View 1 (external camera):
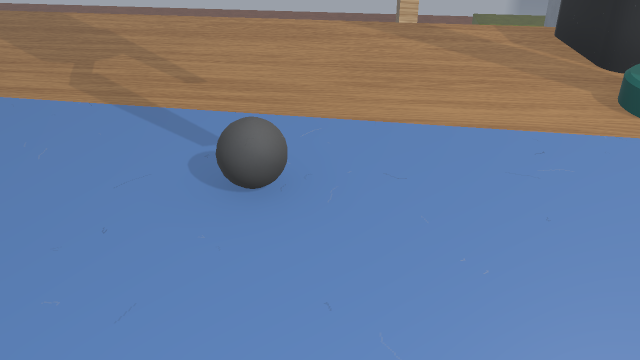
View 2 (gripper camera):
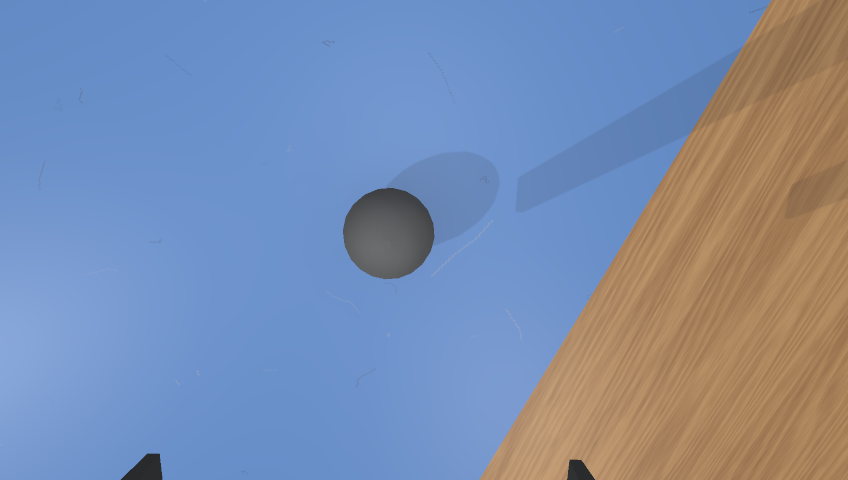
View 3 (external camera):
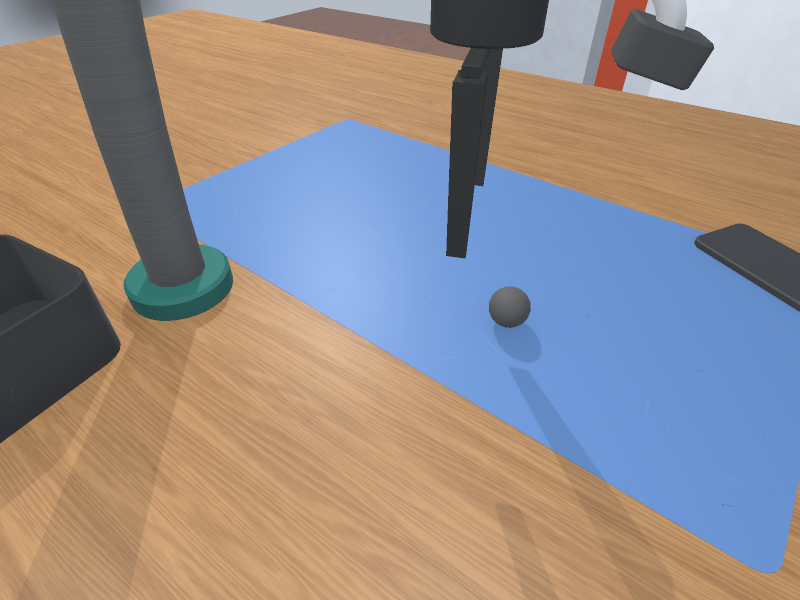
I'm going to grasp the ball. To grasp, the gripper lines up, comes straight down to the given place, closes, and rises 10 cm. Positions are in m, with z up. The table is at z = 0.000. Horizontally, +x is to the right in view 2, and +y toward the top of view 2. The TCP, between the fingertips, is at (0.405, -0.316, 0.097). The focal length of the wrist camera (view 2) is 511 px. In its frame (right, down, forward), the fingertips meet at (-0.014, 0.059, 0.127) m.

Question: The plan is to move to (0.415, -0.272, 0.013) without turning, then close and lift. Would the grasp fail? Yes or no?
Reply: No

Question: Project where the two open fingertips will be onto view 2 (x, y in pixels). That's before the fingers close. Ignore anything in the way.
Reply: (277, 225) and (537, 231)

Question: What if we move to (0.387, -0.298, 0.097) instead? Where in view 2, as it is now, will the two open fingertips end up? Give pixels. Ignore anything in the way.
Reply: (75, 411) and (498, 418)

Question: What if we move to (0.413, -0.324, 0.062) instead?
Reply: (243, 420) and (558, 425)
